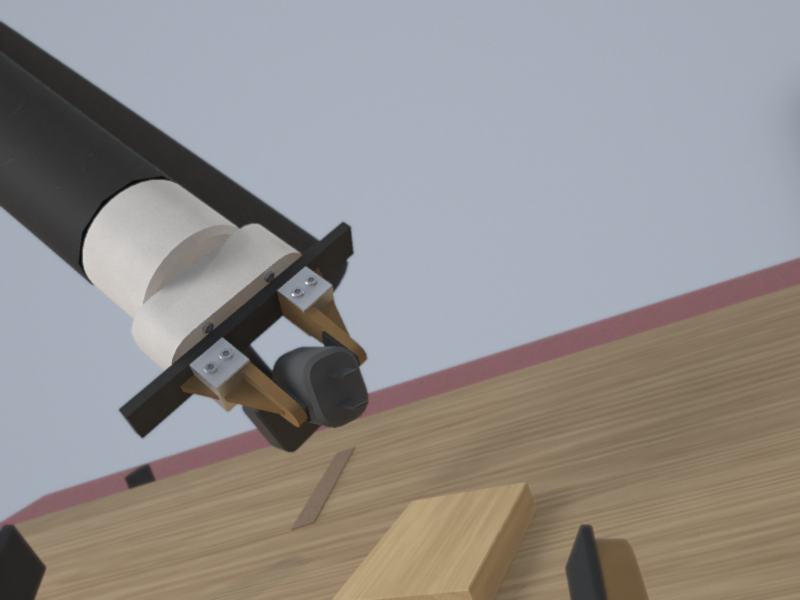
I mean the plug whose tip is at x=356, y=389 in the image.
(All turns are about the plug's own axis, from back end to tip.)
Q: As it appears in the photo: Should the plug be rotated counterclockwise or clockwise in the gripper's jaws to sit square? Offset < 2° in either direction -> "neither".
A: counterclockwise
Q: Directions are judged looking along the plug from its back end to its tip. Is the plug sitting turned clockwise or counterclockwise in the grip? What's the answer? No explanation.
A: counterclockwise
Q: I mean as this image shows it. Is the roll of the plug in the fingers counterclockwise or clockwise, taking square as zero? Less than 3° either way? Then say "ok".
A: clockwise
